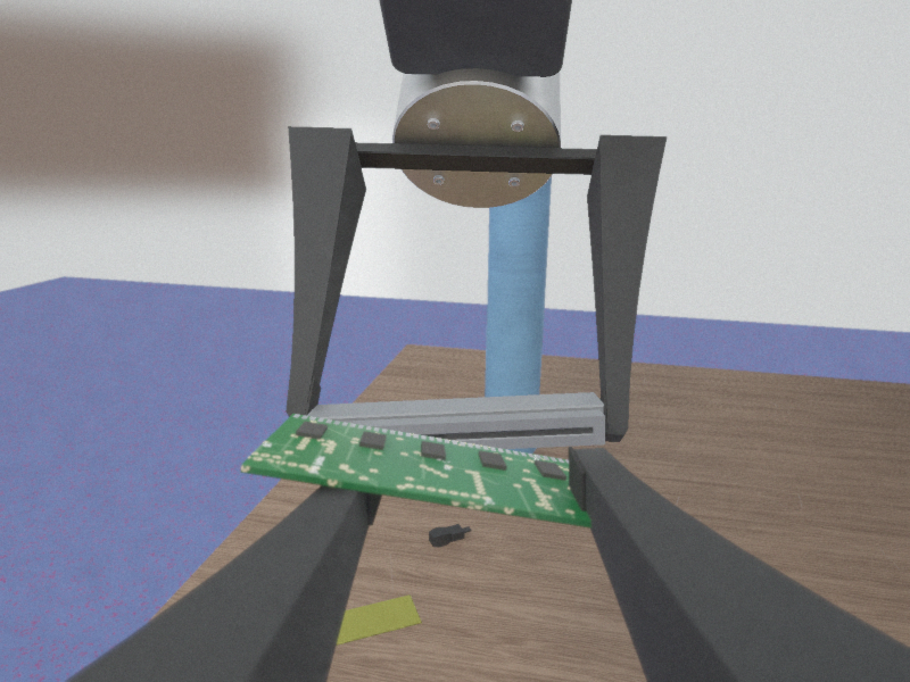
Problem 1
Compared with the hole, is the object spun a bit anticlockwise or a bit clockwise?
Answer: clockwise

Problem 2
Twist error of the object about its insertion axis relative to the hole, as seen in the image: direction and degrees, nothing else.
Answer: clockwise 14°

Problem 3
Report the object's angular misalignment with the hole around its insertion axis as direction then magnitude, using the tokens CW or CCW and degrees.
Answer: CW 14

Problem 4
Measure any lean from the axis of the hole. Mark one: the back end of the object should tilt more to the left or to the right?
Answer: left

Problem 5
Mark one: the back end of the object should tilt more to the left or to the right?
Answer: left

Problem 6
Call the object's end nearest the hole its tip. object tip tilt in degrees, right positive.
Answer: -4

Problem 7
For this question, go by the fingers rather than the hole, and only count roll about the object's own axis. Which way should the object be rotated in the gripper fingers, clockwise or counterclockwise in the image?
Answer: Counterclockwise

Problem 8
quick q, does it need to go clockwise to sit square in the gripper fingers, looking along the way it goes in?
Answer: no

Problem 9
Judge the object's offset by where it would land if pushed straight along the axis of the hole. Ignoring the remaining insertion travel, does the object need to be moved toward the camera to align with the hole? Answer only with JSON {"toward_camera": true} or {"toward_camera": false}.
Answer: {"toward_camera": false}

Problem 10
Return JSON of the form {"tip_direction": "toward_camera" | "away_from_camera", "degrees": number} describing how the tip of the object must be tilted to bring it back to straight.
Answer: {"tip_direction": "toward_camera", "degrees": 5}

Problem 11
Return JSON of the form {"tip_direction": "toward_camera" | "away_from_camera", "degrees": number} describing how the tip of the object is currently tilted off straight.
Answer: {"tip_direction": "away_from_camera", "degrees": 5}

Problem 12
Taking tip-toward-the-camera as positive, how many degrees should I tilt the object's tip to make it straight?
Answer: 5 degrees

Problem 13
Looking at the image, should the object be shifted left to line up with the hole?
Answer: Yes

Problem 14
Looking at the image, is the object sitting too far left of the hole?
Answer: No
